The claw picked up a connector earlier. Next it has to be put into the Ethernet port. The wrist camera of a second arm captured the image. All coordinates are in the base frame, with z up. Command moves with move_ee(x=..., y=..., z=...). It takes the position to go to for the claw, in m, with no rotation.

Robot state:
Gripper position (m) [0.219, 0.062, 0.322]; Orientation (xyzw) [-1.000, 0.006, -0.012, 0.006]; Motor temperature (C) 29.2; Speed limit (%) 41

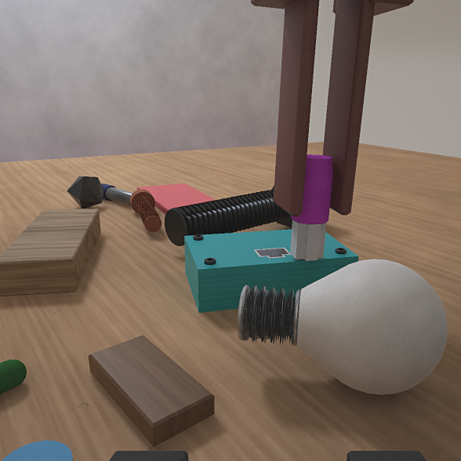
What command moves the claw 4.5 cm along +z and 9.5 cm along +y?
move_ee(x=0.219, y=0.157, z=0.367)

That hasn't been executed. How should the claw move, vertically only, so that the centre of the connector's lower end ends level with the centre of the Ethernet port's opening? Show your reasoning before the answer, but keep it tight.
Now at [0.219, 0.062, 0.322]
Move by [0.000, 0.000, -0.001]
x: 0.219 + 0.000 = 0.219
y: 0.062 + 0.000 = 0.062
z: 0.322 - 0.001 = 0.321
Answer: move_ee(x=0.219, y=0.062, z=0.321)

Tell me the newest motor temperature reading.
29.2 C
